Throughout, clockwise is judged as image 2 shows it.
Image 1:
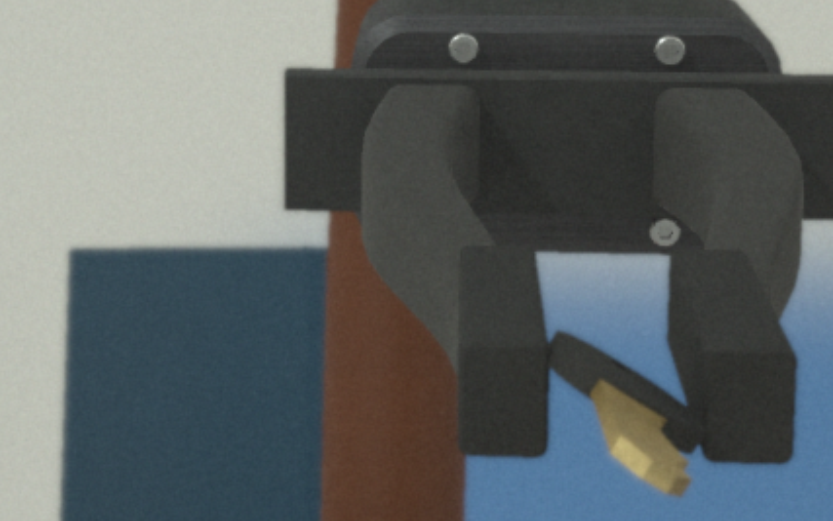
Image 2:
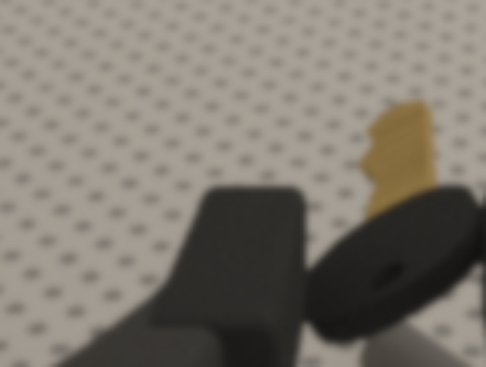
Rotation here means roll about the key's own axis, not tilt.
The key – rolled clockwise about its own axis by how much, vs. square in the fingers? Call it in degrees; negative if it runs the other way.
-31
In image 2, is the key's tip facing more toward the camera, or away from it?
away
